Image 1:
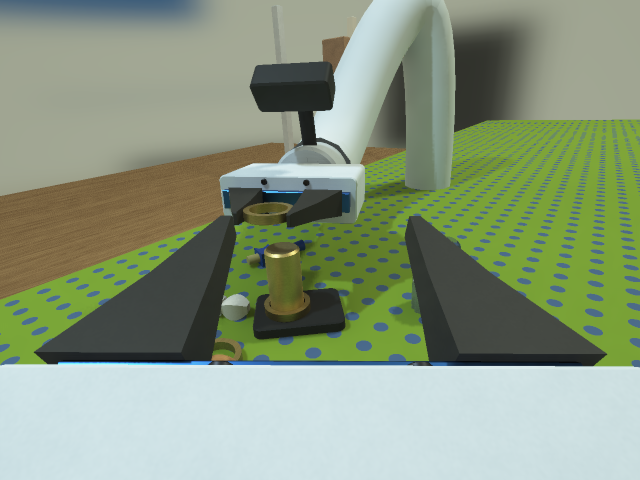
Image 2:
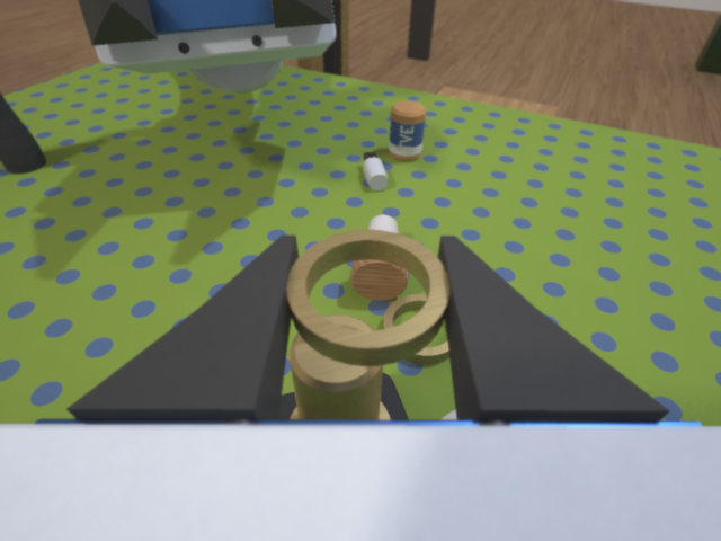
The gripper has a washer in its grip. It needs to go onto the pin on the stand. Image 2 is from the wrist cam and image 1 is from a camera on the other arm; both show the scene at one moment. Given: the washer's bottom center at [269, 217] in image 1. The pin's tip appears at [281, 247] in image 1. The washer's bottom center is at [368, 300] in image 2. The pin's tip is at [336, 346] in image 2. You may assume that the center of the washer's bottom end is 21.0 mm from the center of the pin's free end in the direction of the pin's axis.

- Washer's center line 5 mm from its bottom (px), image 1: [268, 210]
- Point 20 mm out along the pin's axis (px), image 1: [278, 220]
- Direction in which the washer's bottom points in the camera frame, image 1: [0.03, 0.93, 0.36]
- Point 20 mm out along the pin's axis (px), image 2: [334, 292]
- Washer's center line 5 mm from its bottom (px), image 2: [368, 285]
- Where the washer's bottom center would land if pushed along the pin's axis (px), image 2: [366, 357]
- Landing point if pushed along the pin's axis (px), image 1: [272, 245]

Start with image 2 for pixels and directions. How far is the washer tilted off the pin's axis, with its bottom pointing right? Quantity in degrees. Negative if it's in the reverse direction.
1.3

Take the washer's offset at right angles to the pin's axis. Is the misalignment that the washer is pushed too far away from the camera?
No

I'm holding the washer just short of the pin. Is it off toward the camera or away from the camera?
It's off toward the camera.

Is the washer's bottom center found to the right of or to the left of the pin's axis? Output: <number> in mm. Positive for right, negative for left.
7.5

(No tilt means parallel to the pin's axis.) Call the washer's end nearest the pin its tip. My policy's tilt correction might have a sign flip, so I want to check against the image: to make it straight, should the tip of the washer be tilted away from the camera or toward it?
The tip should be tilted toward the camera.

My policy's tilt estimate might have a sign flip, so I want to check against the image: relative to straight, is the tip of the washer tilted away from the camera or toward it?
The tip is tilted away from the camera.

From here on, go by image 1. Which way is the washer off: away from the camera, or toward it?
away

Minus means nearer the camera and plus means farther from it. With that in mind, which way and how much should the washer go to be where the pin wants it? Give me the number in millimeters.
-5.9 mm
